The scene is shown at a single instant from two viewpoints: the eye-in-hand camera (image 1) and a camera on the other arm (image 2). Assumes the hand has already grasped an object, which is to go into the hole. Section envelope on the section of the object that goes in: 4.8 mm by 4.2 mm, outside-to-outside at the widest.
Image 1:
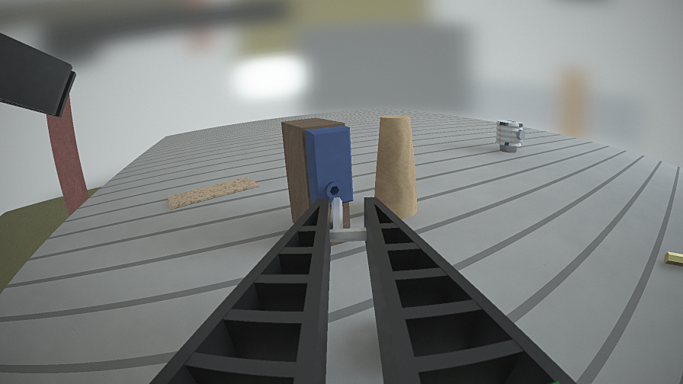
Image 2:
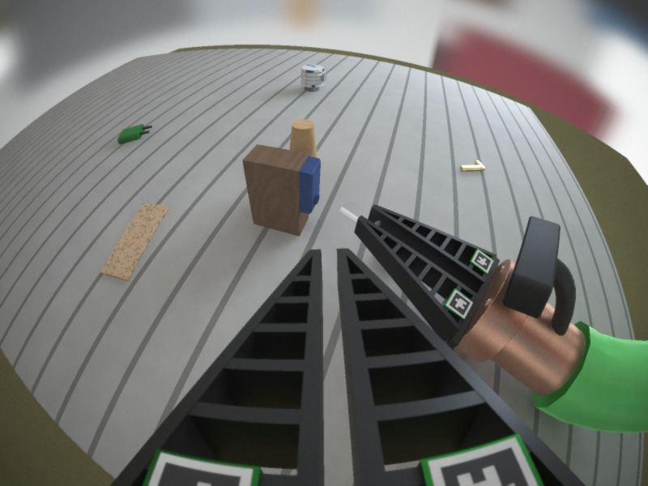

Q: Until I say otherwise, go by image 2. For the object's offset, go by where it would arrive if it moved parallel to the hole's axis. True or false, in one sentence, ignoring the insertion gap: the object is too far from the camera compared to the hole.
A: False, it is not too far from the camera.

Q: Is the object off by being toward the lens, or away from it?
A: Toward the lens, 7.7 mm.

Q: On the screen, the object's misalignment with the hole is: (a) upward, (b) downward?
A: (b) downward

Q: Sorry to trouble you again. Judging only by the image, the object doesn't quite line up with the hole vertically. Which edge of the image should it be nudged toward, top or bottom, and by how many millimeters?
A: Top, 3.4 mm

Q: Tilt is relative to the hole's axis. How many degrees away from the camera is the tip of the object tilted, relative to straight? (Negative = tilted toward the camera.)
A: 16.8°

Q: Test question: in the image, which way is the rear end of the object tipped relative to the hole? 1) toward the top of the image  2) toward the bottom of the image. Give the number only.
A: 2
